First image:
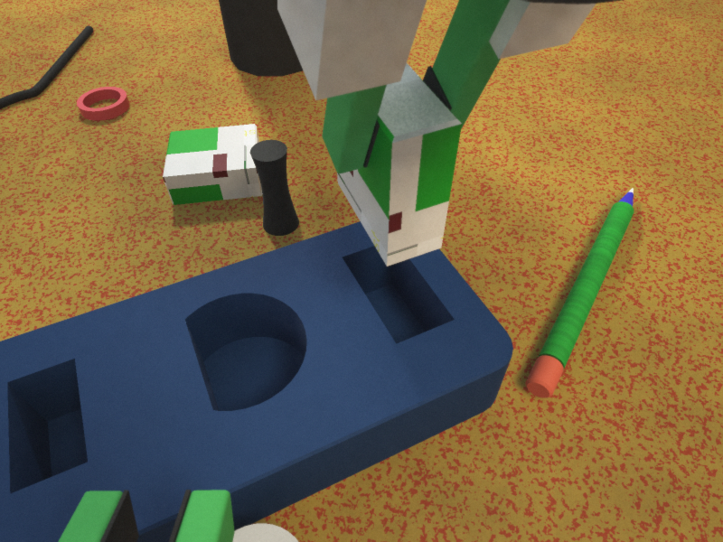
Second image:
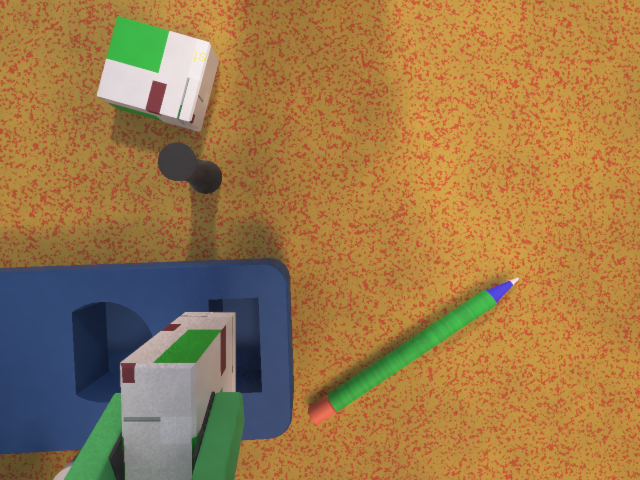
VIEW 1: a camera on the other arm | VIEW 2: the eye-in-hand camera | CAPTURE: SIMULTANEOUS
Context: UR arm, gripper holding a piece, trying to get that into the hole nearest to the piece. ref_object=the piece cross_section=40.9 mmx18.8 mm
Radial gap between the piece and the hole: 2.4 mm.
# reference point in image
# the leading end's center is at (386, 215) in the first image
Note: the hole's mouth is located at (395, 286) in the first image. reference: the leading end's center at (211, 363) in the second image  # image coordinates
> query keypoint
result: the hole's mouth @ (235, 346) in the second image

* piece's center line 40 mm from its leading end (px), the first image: (390, 112)
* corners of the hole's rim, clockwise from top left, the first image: (341, 257), (394, 238), (454, 319), (396, 343)
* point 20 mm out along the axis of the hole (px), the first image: (397, 249)
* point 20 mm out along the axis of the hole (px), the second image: (226, 361)
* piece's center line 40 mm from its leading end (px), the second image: (170, 424)
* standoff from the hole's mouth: 0.034 m
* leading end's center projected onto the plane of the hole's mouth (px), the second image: (229, 337)
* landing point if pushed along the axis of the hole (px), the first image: (384, 281)
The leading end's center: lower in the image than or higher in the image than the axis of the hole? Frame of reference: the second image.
higher
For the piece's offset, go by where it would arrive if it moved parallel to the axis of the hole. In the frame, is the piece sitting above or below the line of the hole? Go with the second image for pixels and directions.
Above
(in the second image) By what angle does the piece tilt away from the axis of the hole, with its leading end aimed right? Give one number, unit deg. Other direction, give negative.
1
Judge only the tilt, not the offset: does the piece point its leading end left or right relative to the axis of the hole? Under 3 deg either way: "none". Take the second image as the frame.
none
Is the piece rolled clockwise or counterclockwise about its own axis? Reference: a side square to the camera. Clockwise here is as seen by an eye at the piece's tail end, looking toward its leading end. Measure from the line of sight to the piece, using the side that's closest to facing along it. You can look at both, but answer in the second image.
counterclockwise
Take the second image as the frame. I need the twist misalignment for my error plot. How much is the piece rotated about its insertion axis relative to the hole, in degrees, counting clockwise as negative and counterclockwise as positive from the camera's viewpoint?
-3°
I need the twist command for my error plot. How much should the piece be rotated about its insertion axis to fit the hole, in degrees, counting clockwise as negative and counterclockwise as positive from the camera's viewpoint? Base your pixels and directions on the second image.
3°
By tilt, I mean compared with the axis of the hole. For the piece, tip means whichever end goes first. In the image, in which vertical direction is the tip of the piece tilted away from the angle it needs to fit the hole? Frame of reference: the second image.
Up
